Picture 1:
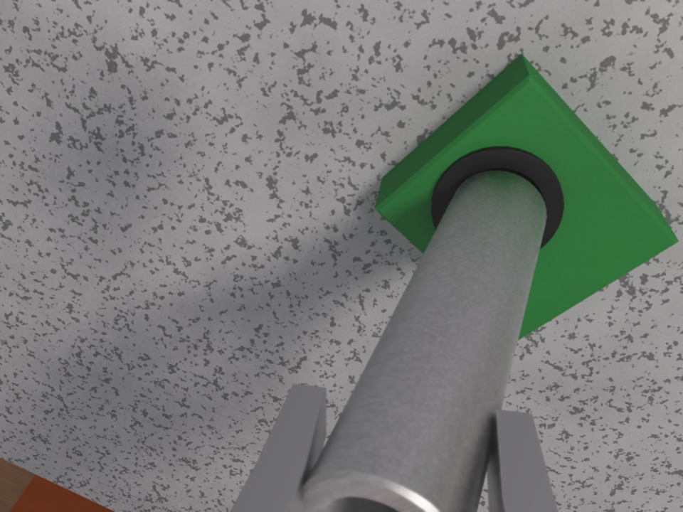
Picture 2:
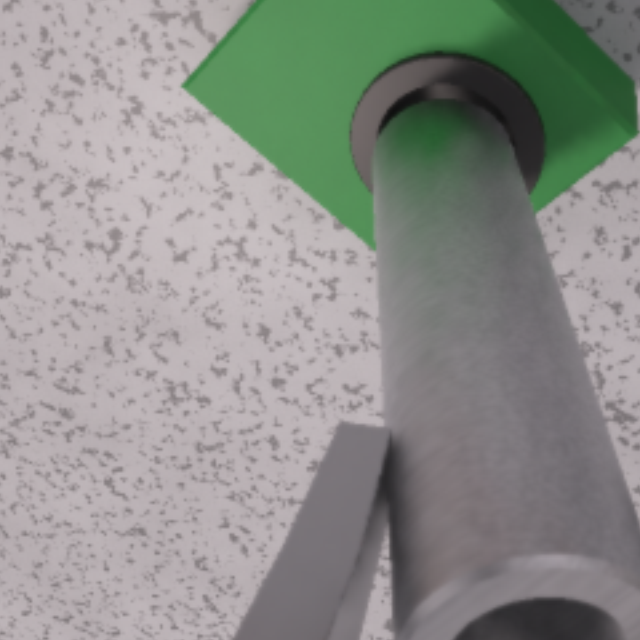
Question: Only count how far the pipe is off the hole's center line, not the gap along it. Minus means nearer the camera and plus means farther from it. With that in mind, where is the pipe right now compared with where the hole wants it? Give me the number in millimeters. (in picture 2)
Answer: +1 mm
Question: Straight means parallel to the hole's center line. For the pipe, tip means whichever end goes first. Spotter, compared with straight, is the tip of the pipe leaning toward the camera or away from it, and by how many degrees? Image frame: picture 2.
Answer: Away from the camera, 5°
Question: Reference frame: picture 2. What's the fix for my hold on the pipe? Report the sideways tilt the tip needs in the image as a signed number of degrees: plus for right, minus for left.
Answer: 12°
